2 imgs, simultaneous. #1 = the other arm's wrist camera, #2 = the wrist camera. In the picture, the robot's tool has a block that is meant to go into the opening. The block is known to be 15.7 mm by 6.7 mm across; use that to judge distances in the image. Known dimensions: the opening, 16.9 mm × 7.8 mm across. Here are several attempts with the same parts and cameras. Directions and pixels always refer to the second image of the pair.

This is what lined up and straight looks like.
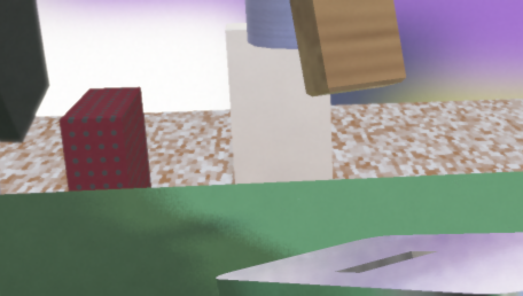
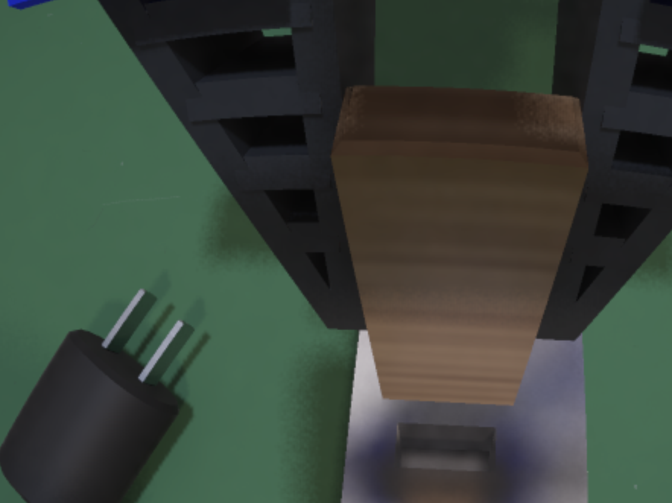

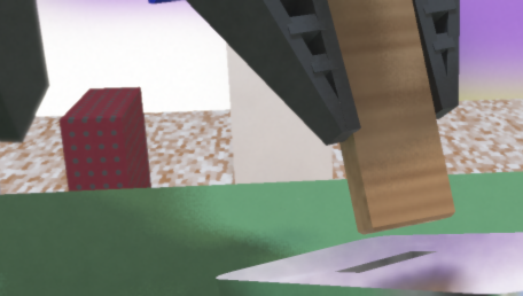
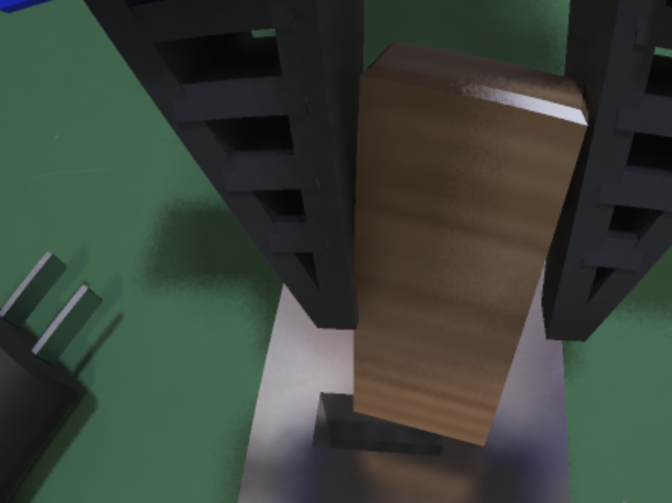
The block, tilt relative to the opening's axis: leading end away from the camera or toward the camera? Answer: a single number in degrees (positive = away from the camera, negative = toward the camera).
-7
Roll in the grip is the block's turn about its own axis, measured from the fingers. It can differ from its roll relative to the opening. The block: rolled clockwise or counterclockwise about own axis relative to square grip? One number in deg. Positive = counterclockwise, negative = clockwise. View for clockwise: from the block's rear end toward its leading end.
-11
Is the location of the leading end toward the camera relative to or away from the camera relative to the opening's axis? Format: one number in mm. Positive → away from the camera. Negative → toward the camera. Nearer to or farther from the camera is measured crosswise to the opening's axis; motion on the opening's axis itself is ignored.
-1
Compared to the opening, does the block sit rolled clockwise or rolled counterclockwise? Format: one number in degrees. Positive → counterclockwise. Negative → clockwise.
-12
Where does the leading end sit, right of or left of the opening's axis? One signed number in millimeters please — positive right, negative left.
5
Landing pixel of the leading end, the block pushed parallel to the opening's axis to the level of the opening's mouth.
(423, 427)

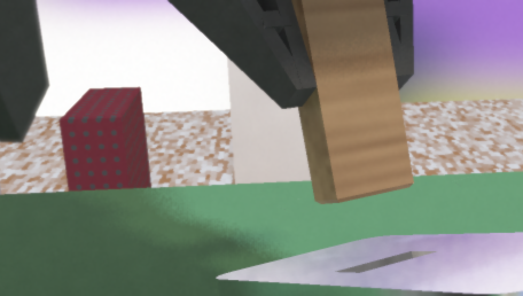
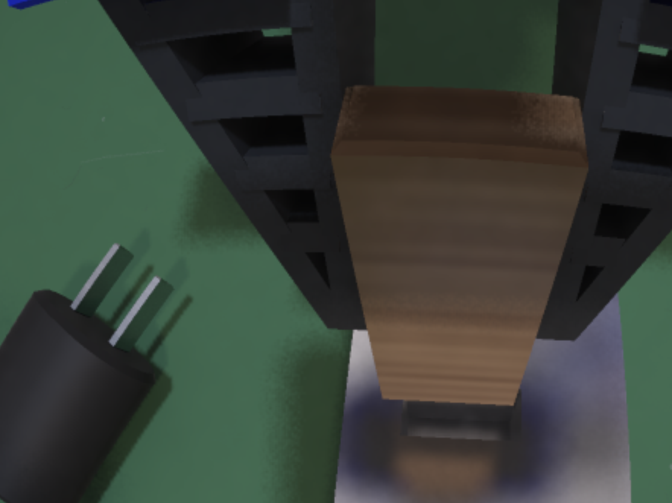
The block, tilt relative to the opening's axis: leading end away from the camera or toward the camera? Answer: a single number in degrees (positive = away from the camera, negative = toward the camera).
0
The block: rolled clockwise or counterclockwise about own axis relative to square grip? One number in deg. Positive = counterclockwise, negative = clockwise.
0
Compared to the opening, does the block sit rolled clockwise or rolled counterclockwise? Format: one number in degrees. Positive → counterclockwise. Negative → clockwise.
0
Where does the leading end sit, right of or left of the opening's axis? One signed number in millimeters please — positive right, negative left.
-2
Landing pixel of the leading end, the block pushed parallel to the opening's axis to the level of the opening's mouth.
(447, 411)

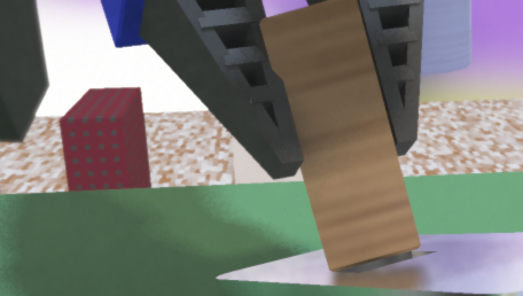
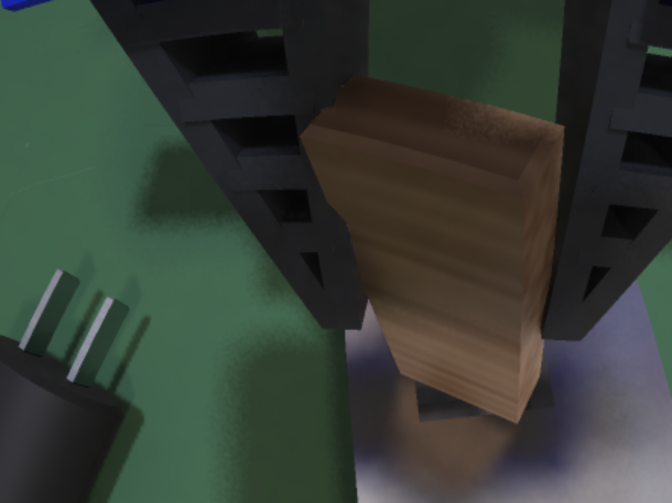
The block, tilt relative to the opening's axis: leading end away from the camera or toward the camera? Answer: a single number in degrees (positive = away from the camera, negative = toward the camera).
2
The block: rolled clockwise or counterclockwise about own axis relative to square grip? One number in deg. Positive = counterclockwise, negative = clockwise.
-24
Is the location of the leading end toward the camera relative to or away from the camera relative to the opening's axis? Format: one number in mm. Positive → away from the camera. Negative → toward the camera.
0
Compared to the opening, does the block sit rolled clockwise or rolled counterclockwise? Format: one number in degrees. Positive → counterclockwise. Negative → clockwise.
-34
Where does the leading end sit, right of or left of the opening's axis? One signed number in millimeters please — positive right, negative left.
-2
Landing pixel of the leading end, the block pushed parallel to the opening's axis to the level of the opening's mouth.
(469, 379)

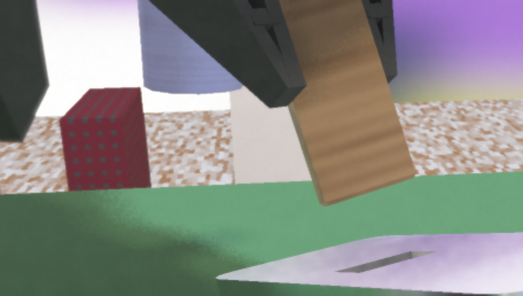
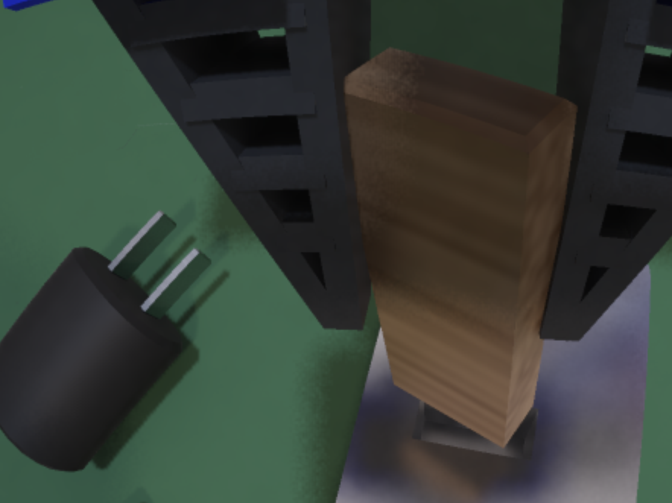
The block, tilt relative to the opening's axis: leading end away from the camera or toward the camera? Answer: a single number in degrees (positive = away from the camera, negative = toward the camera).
-8
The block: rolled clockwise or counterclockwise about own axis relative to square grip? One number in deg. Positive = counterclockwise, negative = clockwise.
-32
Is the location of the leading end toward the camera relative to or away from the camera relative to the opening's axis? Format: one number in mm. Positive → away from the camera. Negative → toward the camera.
-1
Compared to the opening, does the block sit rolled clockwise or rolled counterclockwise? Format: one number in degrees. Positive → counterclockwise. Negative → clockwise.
-23
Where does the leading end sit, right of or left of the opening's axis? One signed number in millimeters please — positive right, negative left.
-2
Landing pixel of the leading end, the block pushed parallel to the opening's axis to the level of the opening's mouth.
(459, 429)
